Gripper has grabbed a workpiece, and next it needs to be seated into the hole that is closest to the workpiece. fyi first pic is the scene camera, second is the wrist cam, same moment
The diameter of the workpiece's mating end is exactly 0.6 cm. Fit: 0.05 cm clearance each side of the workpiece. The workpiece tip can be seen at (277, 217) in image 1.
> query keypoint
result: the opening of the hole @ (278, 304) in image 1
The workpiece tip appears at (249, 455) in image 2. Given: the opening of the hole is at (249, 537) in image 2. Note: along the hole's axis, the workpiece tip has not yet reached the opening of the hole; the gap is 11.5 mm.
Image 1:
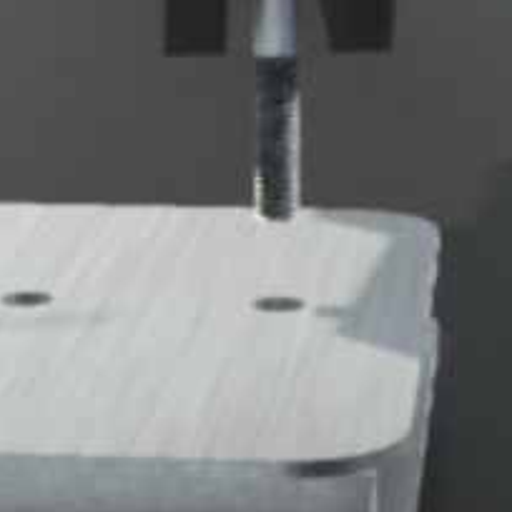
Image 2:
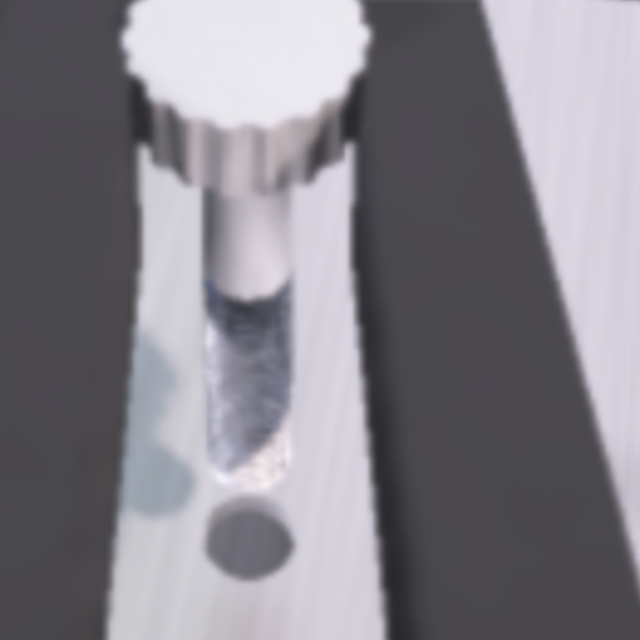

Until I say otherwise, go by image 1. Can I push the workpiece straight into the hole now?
Yes. It's lined up and straight, so guide it straight in.
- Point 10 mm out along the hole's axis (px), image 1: (277, 230)
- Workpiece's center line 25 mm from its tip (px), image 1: (277, 28)
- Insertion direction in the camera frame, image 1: [0.01, 0.97, 0.22]
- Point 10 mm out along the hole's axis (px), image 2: (249, 461)
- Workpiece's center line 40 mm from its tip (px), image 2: (246, 68)
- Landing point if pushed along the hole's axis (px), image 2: (249, 542)
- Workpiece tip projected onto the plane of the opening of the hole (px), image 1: (277, 303)
